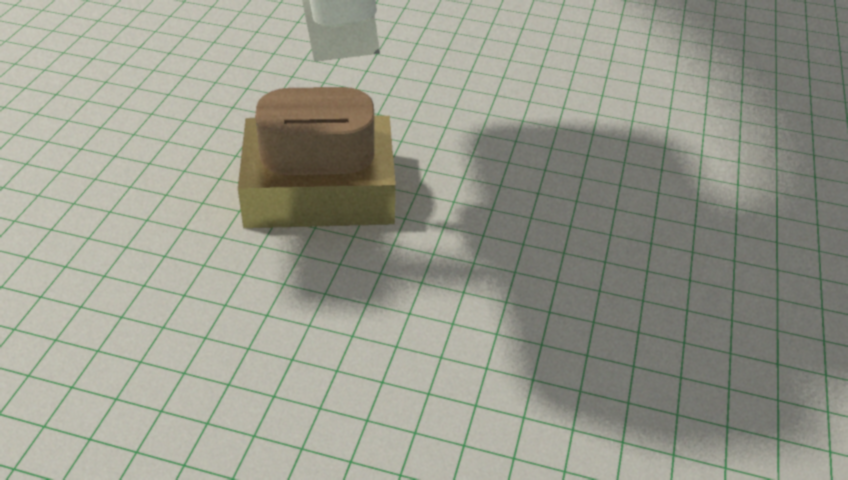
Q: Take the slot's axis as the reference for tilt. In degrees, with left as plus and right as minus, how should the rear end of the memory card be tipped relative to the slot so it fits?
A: -7°
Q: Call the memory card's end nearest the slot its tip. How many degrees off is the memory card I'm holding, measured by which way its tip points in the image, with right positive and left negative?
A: 7°
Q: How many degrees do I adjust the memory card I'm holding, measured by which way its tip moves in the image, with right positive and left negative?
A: -7°
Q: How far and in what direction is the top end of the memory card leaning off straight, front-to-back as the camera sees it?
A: 4° away from the camera
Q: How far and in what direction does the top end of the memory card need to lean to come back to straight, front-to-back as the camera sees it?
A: 4° toward the camera
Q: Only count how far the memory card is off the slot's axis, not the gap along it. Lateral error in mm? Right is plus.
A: 12.4 mm
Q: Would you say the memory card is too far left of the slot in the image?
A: No
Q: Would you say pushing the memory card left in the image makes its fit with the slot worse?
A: No
